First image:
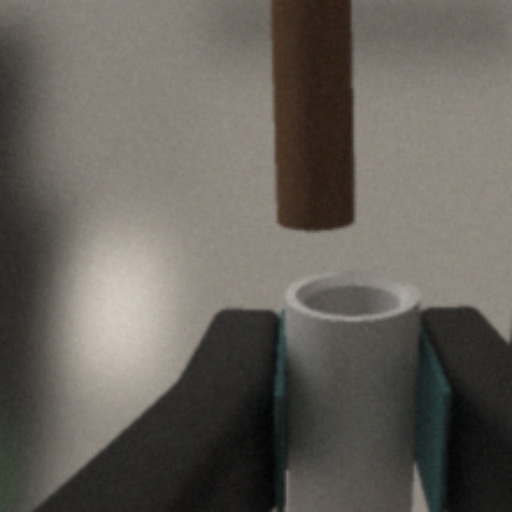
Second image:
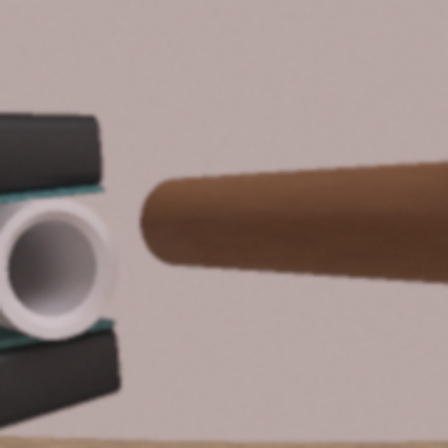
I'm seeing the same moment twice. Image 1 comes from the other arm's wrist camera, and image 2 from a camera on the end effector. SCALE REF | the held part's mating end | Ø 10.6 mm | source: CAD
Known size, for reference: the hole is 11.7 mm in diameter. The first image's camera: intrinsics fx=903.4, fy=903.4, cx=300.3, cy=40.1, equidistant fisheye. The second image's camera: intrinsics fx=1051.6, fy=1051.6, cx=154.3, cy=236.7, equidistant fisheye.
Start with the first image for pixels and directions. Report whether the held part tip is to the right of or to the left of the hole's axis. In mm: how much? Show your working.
Tip at (316, 220), hole at (352, 294)
Gap along the axis ≈ 5.3 mm
Pushed straight in, it lands at (316, 257)
Its miss has a component of 36.0 px left
Scale that way ≈ 7.78 px/mm
Offset = 36.0 / 7.78 = 4.6 mm
Answer: 4.6 mm left
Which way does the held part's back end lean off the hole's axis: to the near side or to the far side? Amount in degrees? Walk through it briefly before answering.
If it were straight, the held part would be seen about 73° from end-on
It's seen about 75° from end-on
Its back end leans 75 - 73 = 2° to the far side, so its tip points to the near side
Answer: 2° to the far side
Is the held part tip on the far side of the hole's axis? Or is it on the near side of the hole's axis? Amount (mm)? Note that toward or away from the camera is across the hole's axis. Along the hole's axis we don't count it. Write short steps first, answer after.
The first image: tip at (316, 220), hole at (352, 294)
The second image: tip at (178, 222), hole at (56, 268)
Let g be the gap along the axis, d the offset away from the first image's camera, and s the offset to the right in the first image
s ≈ -4.6 mm
In the first image it looks 10.0 mm out along the axis: 0.93 g + 0.37 d + 0.01 s = 10.0
In the second image it looks 13.5 mm out along the axis: 0.4 g + 0.9 d + 0.2 s = 13.5
Solving: g = 5.4 mm, d = 13.6 mm
Answer: 13.6 mm to the far side
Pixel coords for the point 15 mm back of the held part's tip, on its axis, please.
(313, 110)
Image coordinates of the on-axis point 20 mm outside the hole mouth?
(352, 133)
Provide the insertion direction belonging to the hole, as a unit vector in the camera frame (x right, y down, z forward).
[0.01, 1.00, 0.09]
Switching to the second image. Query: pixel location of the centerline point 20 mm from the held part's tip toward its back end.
(279, 222)
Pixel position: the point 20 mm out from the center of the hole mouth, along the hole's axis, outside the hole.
(134, 280)
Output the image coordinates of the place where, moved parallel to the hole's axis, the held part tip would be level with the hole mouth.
(156, 221)
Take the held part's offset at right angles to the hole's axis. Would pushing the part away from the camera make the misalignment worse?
Yes
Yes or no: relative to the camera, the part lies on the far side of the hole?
Yes
